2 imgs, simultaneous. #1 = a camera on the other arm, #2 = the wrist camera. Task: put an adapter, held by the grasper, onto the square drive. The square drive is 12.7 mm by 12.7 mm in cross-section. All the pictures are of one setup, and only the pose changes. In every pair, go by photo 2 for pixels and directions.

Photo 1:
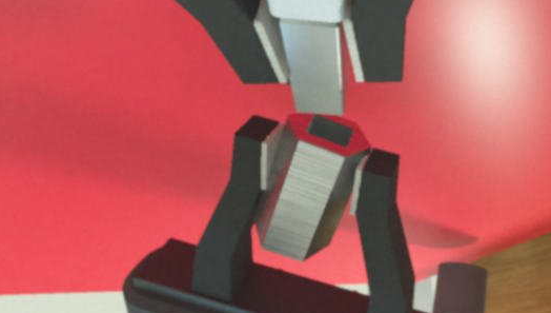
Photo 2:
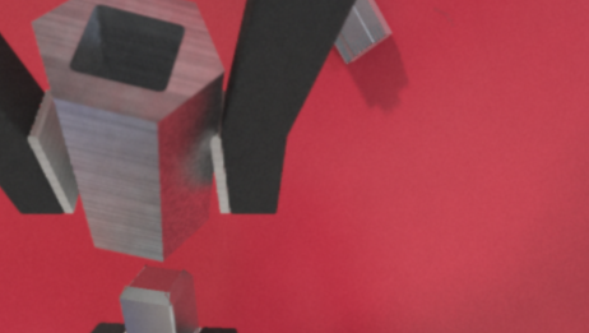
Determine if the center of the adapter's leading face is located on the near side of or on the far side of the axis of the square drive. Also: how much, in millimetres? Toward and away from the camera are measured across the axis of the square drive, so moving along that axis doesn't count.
1.5 mm to the far side

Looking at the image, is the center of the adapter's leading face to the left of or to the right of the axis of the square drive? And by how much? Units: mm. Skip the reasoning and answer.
0.1 mm left

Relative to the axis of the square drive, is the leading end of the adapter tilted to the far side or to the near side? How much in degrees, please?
33° to the far side

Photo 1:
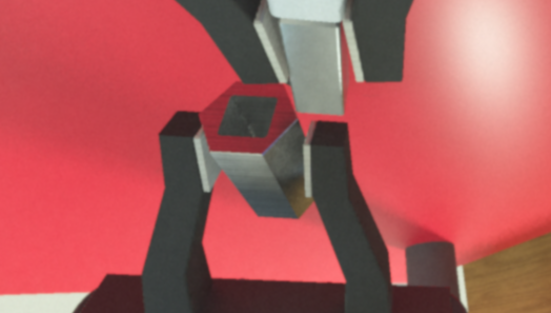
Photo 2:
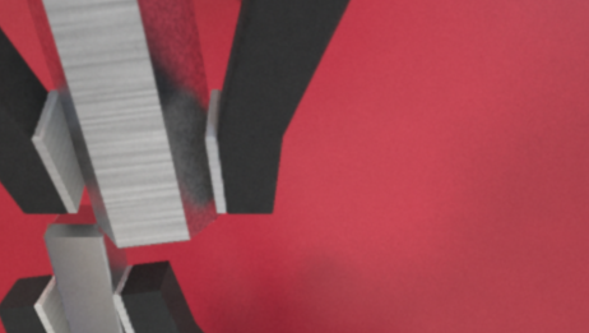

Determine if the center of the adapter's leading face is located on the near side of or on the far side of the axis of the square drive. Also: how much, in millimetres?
11.4 mm to the near side

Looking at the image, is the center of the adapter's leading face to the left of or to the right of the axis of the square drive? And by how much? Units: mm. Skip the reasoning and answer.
16.3 mm right

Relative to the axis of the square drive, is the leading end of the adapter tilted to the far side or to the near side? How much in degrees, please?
3° to the near side

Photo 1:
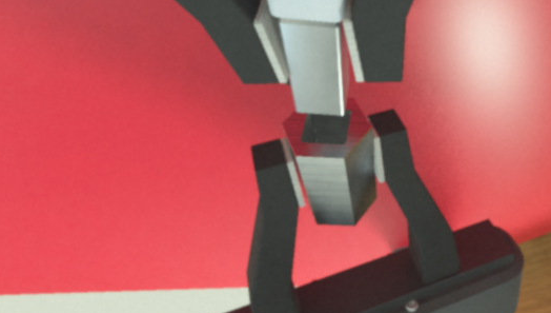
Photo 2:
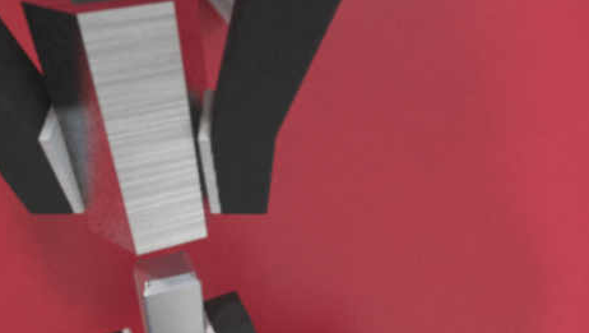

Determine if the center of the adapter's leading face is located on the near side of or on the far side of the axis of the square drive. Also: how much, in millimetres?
0.0 mm

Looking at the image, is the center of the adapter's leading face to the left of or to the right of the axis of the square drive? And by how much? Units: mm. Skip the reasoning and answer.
0.0 mm

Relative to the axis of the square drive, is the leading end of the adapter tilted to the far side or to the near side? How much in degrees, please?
4° to the far side

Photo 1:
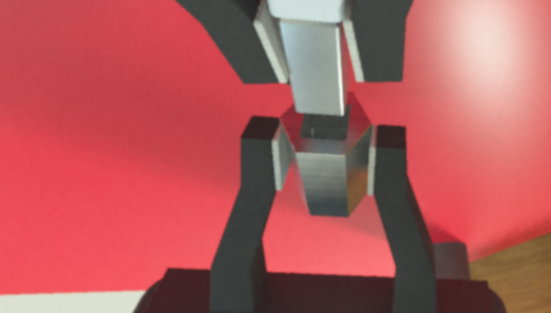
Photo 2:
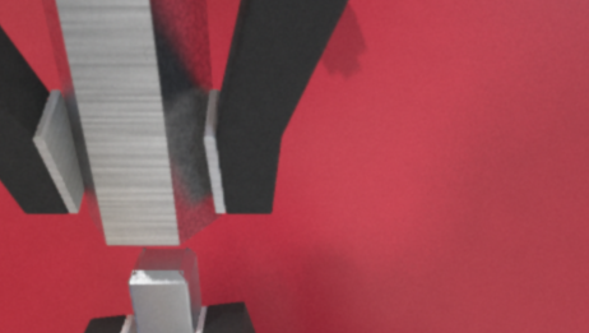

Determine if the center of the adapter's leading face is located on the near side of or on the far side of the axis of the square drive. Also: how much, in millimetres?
0.0 mm

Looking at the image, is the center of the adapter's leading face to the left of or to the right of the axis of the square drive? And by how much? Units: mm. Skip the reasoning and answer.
0.0 mm

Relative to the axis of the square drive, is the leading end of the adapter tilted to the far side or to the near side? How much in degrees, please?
0°

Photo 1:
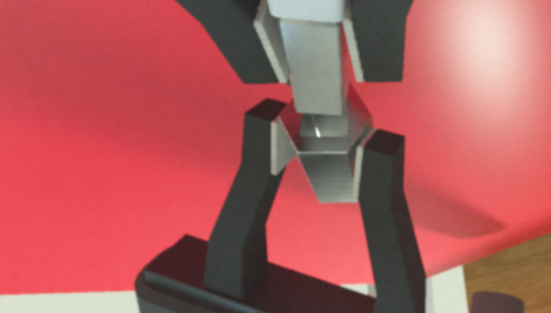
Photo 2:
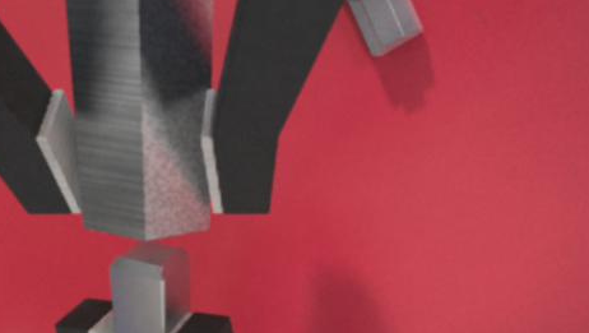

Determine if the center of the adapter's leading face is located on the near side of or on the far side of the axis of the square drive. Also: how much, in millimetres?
0.1 mm to the near side

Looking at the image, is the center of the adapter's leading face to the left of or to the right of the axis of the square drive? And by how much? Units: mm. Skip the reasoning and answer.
0.0 mm

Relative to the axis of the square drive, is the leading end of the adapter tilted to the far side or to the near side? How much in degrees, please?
7° to the near side

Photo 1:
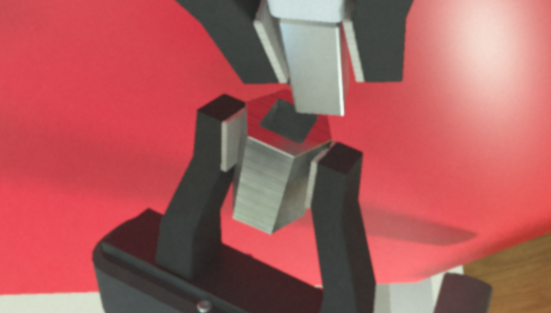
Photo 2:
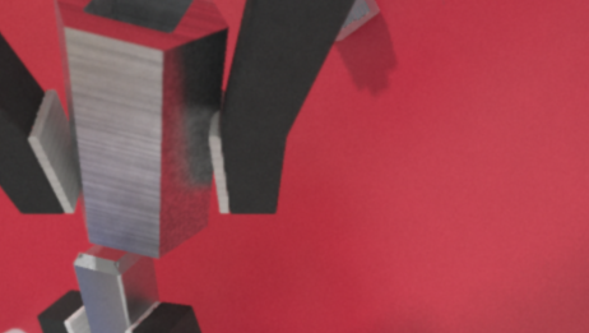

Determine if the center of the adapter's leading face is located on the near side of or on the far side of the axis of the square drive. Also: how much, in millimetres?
6.9 mm to the near side

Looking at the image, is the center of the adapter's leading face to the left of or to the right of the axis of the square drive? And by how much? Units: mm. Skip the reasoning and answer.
7.7 mm right

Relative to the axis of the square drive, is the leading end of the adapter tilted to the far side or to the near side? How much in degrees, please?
17° to the far side
